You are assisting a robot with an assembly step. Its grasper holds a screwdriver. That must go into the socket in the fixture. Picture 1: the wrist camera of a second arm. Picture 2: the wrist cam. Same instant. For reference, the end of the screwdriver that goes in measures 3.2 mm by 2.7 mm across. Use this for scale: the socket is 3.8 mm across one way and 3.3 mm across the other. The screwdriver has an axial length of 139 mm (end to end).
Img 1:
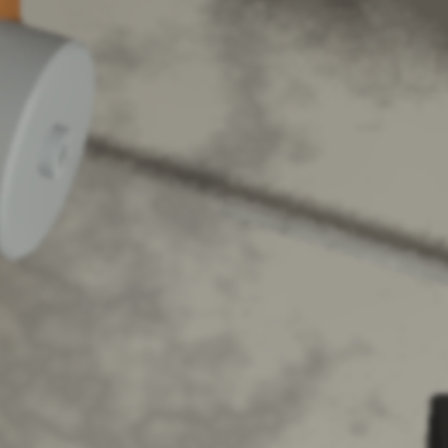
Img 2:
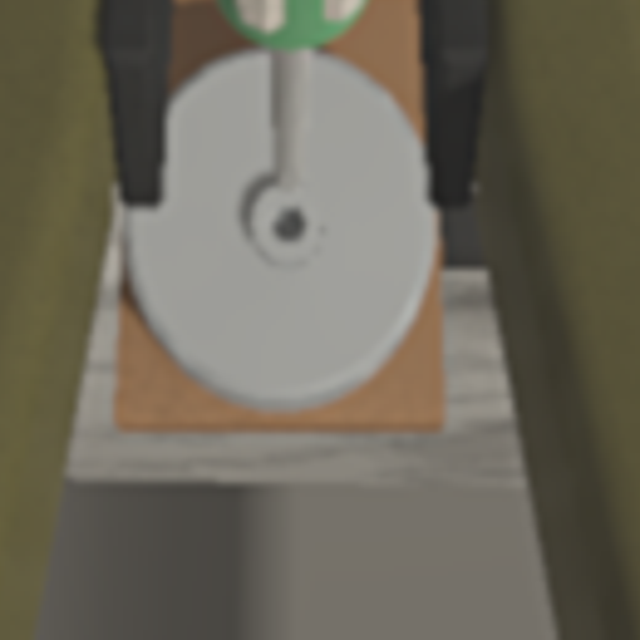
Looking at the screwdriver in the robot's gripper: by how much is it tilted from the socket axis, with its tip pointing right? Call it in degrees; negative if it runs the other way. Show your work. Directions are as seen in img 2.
Tip at (288, 176)
50 mm back along its center line: (290, 58)
If it were straight, that would be at (286, 58)
The difference has a component of 3.5 px right
At about 12.3 px/mm, that's 3.5 / 12.3 = 0.3 mm
Its rear end leans asin(0.3 / 50) = 0° that way
=> 0
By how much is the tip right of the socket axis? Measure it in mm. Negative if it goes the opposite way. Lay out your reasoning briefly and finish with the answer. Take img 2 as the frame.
Tip at (288, 176), socket at (287, 223)
Gap along the axis ≈ 26.4 mm
Pushed straight in, it lands at (289, 222)
Its miss has a component of 1.3 px right
Scale that way ≈ 9.06 px/mm
Offset = 1.3 / 9.06 = 0.1 mm
=> +0.1
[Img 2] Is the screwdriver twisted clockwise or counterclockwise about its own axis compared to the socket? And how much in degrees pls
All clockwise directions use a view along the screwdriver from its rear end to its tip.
Hard to tell from this view: somewhere between 29° clockwise and 11° counterclockwise. I'd look again from closer, or from another side.
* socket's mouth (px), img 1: (63, 154)
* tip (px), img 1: (225, 205)
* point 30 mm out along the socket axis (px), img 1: (247, 211)
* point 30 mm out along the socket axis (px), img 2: (287, 170)
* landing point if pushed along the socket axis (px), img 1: (63, 154)
